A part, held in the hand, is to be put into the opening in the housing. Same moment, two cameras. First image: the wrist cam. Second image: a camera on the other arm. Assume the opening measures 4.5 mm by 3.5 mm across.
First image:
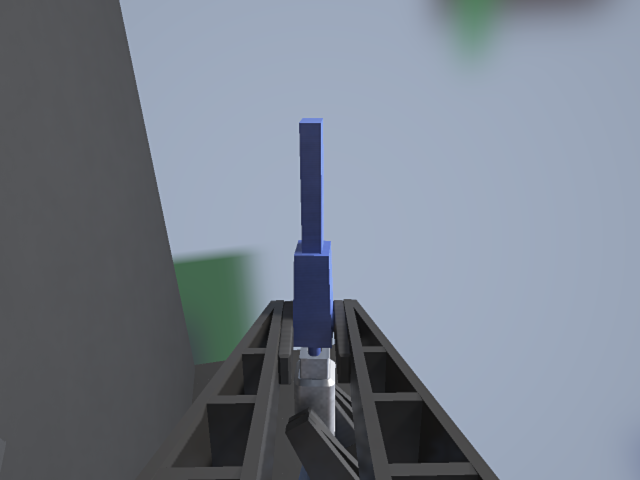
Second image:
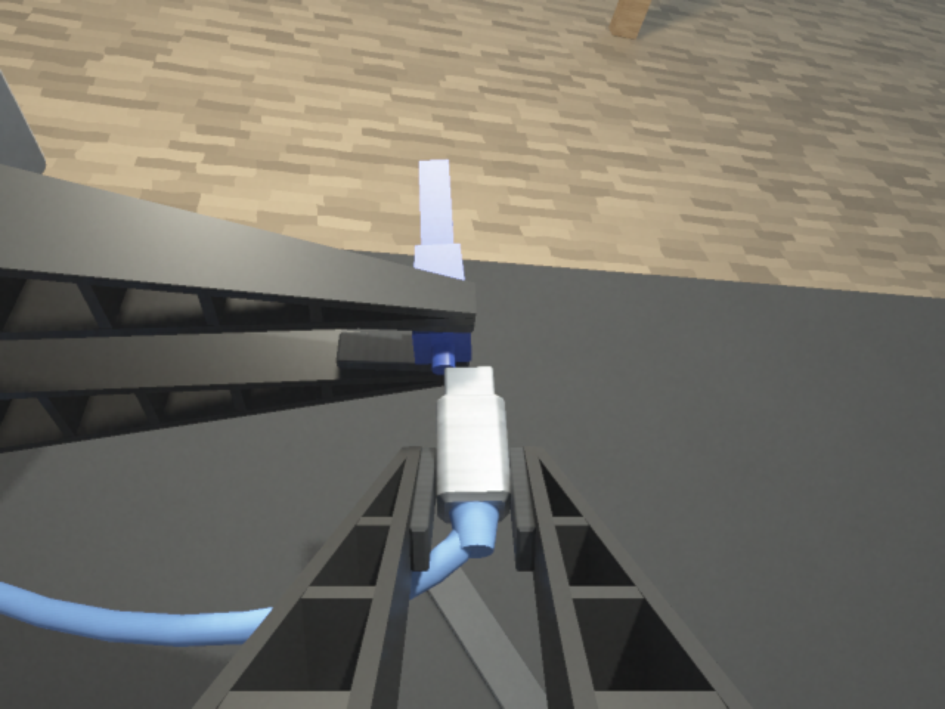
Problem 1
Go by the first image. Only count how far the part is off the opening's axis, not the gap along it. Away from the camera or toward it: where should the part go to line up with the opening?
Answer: Away from it
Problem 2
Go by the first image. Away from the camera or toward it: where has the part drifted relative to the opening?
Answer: Toward it
